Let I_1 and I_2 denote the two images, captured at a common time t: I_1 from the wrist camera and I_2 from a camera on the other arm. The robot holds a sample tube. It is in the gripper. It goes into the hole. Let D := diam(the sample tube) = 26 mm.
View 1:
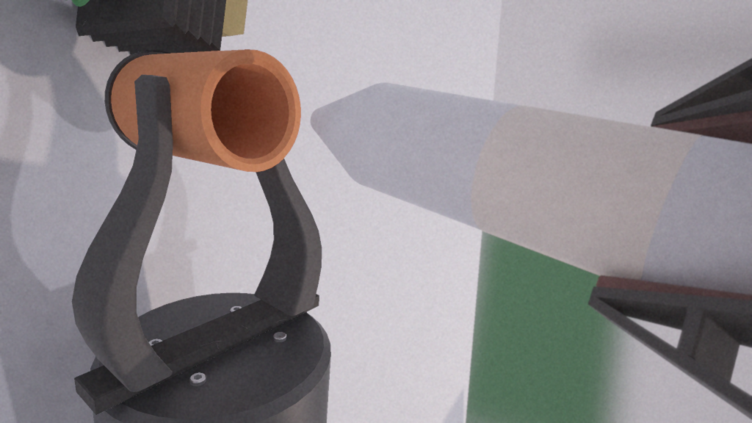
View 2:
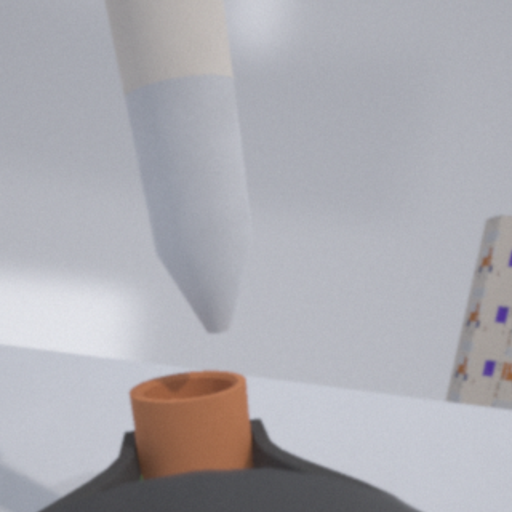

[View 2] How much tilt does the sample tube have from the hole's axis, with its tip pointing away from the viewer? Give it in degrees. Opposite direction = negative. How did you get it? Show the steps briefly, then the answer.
Tip at [218, 330]
50 mm back along its center line: [186, 132]
If it were straight, that would be at [199, 135]
The difference has a component of 6.0 px toward the viewer
At about 1.06 px/mm, that's 6.0 / 1.06 = 5.7 mm
Its rear end leans asin(5.7 / 50) = 7° that way, so its tip points away from the viewer
=> 7
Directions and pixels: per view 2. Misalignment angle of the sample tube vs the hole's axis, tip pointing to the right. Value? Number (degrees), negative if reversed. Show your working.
Tip at [218, 330]
50 mm back along its center line: [186, 132]
If it were straight, that would be at [199, 135]
The difference has a component of 14.0 px to the left
At about 4.01 px/mm, that's 14.0 / 4.01 = 3.5 mm
Its rear end leans asin(3.5 / 50) = 4° that way, so its tip points to the right
=> 4
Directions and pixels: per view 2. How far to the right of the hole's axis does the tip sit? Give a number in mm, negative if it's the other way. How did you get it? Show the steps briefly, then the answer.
Tip at [218, 330], hole at [188, 384]
Gap along the axis ≈ 15.0 mm
Pushed straight in, it lands at [223, 381]
Its miss has a component of 35.6 px to the right
Scale that way ≈ 3.45 px/mm
Offset = 35.6 / 3.45 = 10.3 mm
=> 10.3
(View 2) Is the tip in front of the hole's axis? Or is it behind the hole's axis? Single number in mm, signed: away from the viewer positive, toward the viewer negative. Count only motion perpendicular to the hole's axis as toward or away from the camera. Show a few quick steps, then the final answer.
View 2: tip at [218, 330], hole at [188, 384]
View 1: tip at [319, 119], hole at [256, 112]
Let g be the gap along the axis, d the offset away from view 2's camera, and s the offset to the right in view 2
s ≈ 10.3 mm
In view 2 it looks 14.2 mm out along the axis: 0.97 g + 0.24 d - 0.01 s = 14.2
In view 1 it looks 0.5 mm across the axis (down is positive): -1.0 d - 0.06 s = 0.5
Solving: g = 15.0 mm, d = -1.1 mm
=> -1.1
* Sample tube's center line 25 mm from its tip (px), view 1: [384, 137]
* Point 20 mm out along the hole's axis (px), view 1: [303, 116]
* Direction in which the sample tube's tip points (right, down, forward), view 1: [-0.72, -0.30, 0.62]
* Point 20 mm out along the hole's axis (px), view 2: [180, 315]
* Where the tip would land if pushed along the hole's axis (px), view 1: [284, 116]
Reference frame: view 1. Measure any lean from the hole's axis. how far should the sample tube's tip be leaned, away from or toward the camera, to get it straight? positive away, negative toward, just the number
-4°
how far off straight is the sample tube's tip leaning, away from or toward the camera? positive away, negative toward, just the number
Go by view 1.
+4°
